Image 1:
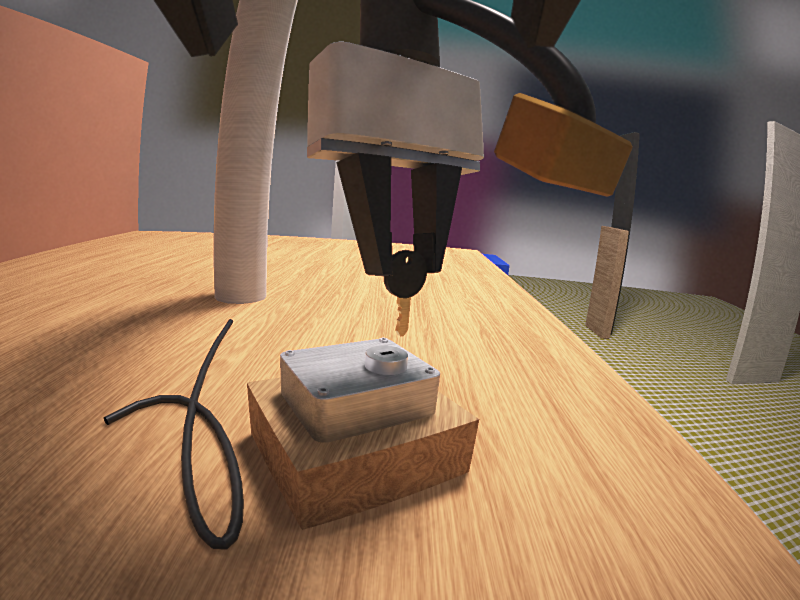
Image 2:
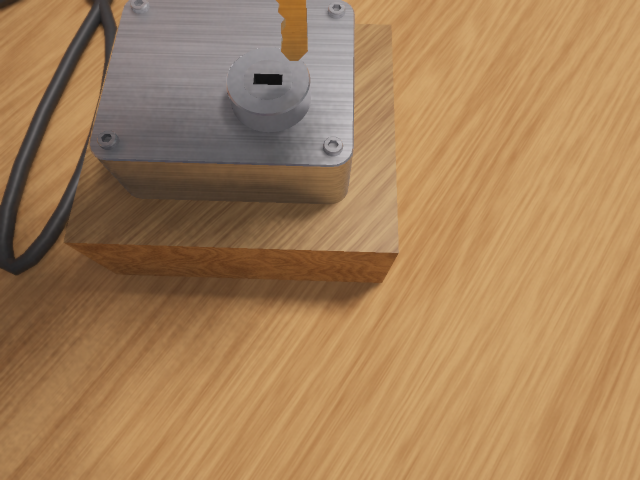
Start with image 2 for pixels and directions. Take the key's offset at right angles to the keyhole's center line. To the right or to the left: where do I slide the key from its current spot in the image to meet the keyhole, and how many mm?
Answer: To the left, 7.1 mm
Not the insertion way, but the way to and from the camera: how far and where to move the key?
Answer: 1.7 mm farther from the camera
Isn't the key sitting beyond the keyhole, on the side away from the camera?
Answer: No
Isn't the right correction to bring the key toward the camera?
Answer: No
